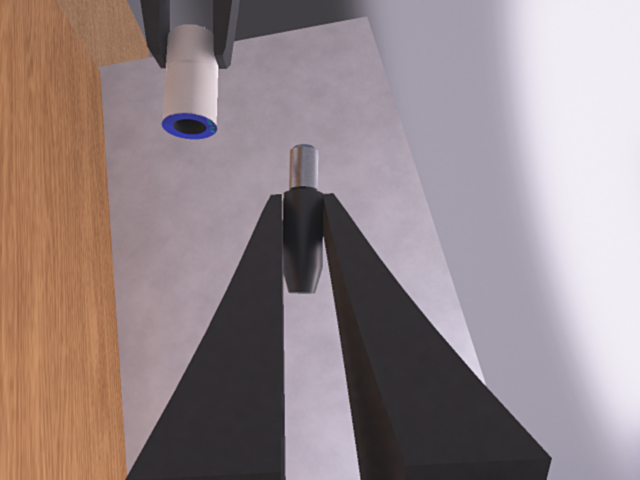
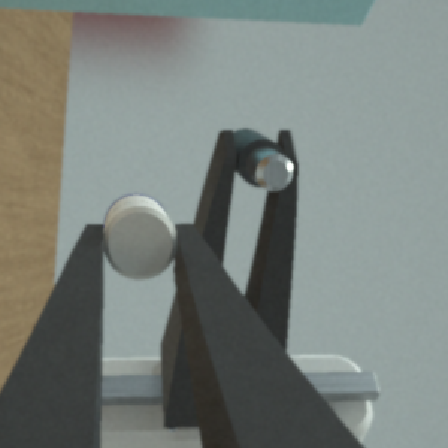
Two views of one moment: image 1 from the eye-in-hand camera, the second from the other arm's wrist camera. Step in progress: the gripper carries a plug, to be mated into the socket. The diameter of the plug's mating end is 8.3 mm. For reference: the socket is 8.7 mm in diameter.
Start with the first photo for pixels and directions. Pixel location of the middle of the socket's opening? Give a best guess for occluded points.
(189, 126)

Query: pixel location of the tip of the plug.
(304, 147)

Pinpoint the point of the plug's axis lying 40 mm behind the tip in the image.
(302, 284)

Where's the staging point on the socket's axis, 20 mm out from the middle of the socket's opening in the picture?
(186, 196)

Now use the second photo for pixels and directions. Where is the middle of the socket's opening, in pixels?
(136, 226)

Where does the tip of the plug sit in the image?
(275, 173)

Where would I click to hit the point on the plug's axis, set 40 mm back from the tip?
(241, 148)

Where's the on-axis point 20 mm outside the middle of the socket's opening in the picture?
(133, 217)

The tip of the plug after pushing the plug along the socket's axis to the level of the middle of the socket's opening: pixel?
(276, 173)

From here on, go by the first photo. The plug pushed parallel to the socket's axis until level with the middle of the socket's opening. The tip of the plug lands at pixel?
(304, 145)

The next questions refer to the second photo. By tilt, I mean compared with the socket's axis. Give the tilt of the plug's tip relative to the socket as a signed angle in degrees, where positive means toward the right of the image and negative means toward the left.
+2°

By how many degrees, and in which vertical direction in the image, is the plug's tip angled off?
7° down

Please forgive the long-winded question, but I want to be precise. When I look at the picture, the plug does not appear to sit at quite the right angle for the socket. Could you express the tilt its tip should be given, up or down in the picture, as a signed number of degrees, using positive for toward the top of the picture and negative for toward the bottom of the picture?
+7°

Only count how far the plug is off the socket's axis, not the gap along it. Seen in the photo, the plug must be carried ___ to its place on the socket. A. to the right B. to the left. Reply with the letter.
B

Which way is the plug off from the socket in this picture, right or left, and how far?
Right, 30.9 mm

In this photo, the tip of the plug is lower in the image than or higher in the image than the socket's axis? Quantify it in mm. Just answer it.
Higher, 11.5 mm

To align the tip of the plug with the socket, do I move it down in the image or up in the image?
Down

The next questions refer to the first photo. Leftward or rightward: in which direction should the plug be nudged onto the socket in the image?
Leftward

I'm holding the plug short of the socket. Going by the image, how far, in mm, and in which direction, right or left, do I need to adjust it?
31.7 mm, left

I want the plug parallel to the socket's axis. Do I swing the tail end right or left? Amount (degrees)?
Right, 1°

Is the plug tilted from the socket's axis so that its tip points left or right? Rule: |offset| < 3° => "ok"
ok
